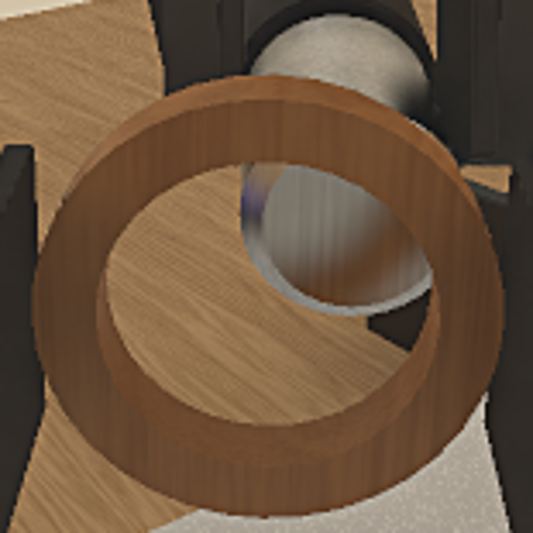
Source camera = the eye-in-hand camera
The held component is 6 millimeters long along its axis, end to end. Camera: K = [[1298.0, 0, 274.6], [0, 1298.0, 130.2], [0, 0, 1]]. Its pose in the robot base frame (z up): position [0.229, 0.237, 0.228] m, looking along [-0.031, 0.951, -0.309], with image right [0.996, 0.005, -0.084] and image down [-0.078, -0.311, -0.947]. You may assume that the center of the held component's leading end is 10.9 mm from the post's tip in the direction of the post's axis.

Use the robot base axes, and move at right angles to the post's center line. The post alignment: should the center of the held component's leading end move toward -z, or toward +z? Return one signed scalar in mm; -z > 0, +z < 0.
1
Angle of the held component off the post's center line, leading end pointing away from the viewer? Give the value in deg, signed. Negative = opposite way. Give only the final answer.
1
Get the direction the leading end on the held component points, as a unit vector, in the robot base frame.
[0.01, 1.00, 0.04]
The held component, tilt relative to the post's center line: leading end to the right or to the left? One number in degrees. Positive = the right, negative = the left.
1
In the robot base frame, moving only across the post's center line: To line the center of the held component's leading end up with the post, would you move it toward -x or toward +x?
+x
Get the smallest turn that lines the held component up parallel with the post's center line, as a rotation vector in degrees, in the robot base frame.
[1, 0, 1]
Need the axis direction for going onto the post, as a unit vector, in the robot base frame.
[-0.01, 1.00, 0.06]
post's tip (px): (355, 224)
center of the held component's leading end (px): (269, 285)
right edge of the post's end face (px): (448, 217)
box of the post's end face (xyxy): [263, 139, 448, 306]
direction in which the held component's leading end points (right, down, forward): [0.02, -0.35, 0.94]
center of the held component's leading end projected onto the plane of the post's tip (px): (268, 226)
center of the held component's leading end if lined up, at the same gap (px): (364, 284)
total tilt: 2°
